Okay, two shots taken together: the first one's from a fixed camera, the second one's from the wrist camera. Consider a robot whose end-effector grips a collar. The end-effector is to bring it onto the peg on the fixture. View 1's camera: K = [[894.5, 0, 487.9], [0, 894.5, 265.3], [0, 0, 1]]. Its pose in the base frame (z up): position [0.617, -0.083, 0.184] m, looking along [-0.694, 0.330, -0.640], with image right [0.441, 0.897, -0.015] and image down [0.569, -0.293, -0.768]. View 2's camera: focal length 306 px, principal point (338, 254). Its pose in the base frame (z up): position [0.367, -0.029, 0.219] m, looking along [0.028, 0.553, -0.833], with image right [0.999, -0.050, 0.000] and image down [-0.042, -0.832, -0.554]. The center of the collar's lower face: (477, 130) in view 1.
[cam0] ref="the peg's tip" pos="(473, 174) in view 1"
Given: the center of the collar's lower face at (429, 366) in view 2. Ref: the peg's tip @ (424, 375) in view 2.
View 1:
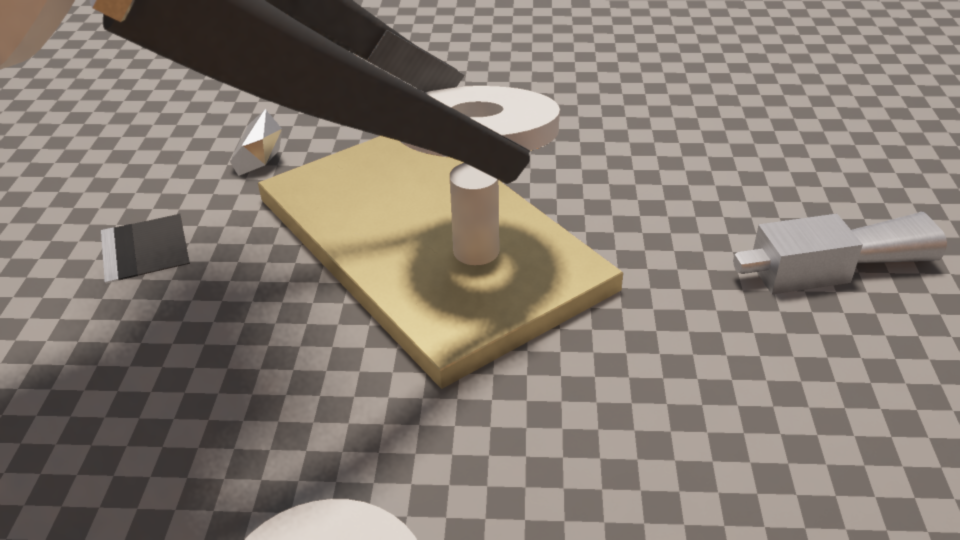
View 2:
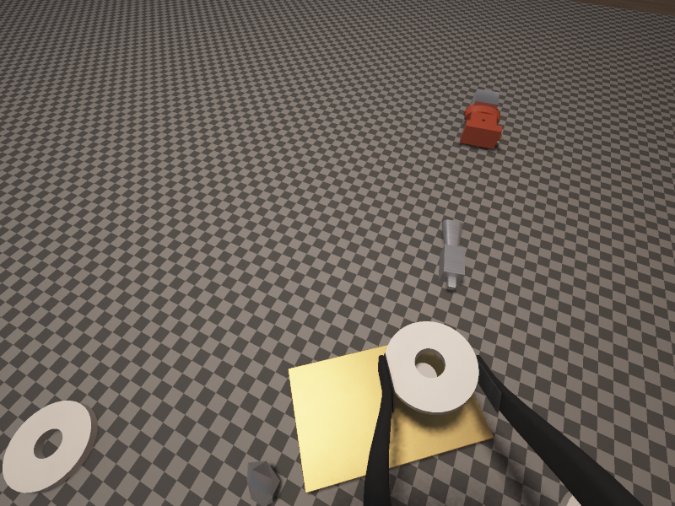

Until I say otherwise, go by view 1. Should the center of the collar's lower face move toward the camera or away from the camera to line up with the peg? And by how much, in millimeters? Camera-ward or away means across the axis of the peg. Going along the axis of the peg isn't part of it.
toward, 1 mm
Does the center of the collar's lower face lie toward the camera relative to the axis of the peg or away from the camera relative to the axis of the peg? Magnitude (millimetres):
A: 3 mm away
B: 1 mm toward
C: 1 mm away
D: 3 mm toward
C
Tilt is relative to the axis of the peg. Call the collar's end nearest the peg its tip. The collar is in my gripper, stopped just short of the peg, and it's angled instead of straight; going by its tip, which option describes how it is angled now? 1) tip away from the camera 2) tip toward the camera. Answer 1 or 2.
2
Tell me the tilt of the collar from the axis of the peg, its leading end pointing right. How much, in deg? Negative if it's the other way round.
0
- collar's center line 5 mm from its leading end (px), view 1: (476, 113)
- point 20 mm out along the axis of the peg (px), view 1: (472, 115)
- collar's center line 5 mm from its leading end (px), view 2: (429, 363)
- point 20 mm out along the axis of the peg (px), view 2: (433, 367)
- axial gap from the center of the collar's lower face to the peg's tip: 14 mm
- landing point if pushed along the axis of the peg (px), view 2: (423, 373)
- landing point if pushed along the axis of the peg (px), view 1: (478, 172)
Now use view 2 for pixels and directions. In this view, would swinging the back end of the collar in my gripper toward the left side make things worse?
Yes
